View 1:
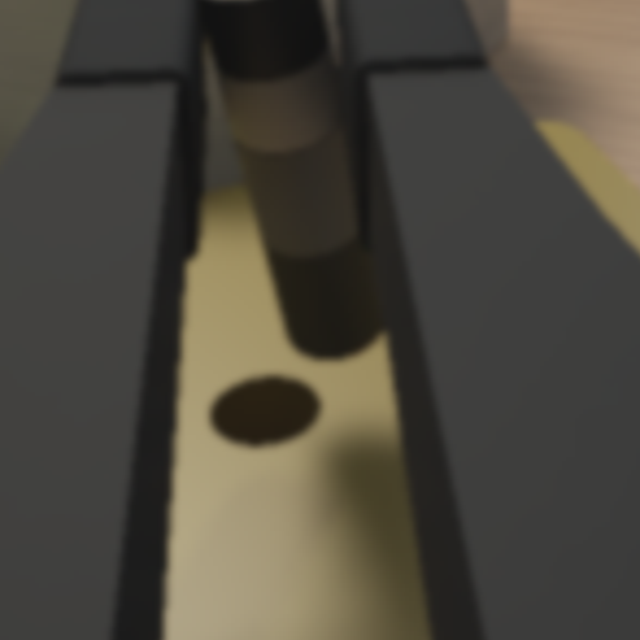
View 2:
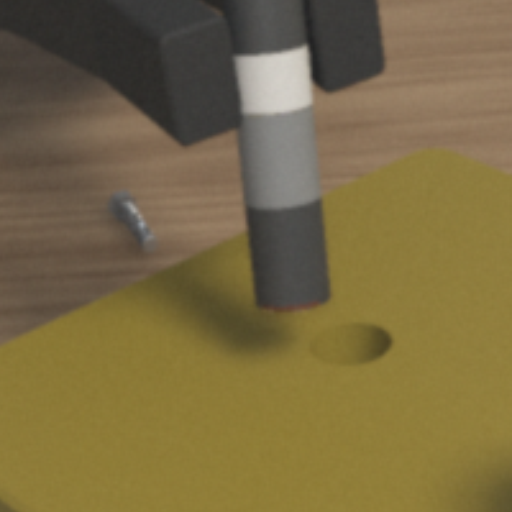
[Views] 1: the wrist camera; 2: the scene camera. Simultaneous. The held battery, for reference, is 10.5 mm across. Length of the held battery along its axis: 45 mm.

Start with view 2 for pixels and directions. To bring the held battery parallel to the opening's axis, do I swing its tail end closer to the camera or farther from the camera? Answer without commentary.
closer
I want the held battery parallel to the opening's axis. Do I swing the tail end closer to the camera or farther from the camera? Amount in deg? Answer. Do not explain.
closer, 13°
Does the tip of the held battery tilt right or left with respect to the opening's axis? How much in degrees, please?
0°
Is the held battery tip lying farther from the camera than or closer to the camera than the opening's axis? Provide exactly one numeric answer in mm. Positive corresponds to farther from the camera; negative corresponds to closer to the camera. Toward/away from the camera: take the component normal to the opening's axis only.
-4
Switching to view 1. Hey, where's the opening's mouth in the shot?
(265, 410)
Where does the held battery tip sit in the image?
(336, 324)
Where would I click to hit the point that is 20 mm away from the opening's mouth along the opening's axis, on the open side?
(243, 242)
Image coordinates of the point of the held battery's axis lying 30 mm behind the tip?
(281, 89)
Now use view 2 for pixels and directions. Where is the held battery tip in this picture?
(293, 302)
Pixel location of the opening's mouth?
(350, 343)
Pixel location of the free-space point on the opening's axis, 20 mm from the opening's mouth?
(340, 217)
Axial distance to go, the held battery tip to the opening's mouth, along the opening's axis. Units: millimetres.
10 mm
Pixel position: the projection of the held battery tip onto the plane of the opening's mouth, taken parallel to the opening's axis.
(299, 361)
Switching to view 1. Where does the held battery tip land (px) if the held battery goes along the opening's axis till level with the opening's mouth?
(344, 402)
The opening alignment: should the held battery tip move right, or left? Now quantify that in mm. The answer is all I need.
left, 8 mm
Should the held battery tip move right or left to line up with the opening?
left
